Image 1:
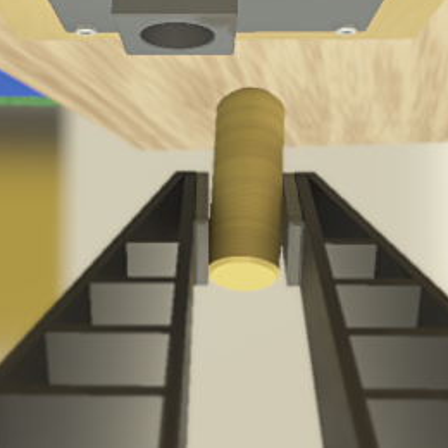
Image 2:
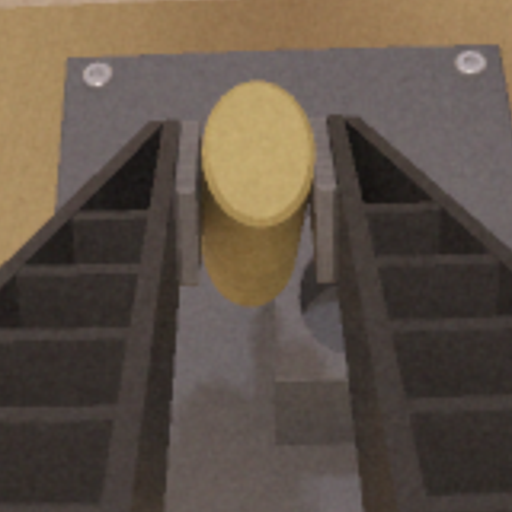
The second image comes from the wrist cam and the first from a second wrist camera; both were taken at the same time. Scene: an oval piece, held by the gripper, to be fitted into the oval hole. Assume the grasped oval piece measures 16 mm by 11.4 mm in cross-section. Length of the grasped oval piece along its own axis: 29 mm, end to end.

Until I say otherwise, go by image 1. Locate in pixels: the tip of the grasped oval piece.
[250, 108]
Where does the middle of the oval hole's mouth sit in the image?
[177, 37]
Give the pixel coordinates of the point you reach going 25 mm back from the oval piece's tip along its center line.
[244, 250]
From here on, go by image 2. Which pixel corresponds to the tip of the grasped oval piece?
[249, 244]
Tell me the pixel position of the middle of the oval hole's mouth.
[349, 295]
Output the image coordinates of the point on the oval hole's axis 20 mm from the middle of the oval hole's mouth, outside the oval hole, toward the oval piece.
[354, 200]
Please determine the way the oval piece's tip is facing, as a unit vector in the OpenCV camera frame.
[0.02, 0.33, 0.94]
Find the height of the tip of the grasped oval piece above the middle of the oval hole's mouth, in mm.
12 mm
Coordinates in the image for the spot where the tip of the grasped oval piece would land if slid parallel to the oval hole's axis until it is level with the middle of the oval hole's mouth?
[251, 300]
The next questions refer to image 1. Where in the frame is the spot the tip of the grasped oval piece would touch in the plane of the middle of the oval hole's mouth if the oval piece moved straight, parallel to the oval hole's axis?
[250, 36]
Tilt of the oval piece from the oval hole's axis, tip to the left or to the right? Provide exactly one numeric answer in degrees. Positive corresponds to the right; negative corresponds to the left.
+3
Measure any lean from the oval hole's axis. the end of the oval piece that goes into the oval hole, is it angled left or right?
right
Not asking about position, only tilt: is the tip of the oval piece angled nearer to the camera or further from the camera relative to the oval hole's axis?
Further
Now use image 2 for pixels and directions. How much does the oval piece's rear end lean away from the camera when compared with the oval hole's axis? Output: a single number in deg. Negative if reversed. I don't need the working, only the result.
-16
